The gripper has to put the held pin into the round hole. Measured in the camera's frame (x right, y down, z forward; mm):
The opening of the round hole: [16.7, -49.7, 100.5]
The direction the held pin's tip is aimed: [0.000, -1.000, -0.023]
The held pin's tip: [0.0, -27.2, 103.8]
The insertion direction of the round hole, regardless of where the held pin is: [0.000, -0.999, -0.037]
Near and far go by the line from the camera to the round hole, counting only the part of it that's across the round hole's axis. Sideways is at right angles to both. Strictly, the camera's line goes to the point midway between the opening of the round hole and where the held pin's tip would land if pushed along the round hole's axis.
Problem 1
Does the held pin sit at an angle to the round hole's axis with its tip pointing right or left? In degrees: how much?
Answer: 0°
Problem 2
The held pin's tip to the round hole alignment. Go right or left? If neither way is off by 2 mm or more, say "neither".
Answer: Right
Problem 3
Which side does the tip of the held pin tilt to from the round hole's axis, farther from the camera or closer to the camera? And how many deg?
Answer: Farther, 1°
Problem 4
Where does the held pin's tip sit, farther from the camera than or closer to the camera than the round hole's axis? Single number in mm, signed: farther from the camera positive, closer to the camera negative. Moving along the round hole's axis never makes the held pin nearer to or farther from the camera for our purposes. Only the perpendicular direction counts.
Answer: 1
